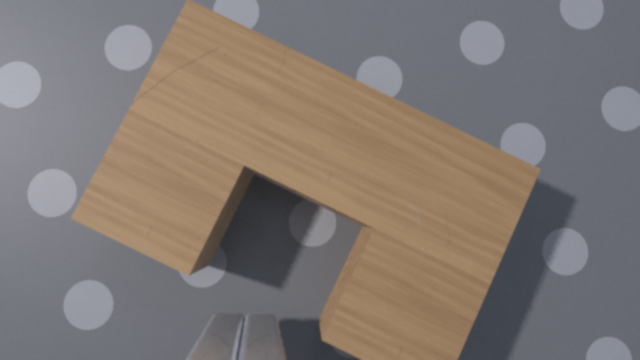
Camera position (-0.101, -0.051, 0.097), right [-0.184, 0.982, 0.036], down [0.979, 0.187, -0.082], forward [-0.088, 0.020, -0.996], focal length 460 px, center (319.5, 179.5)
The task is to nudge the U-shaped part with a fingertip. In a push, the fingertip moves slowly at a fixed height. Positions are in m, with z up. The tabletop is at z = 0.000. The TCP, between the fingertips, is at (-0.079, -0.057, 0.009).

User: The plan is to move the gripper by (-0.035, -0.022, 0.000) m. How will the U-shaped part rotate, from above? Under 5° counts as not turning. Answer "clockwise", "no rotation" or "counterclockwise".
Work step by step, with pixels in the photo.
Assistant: The push goes from (246, 329) to (170, 126).
In the photo, it goes mostly up.
The center of mass is at (315, 184).
The push's line passes left of the center of mass.
Pushing up, left of the center of mass, turns it clockwise.
Answer: clockwise
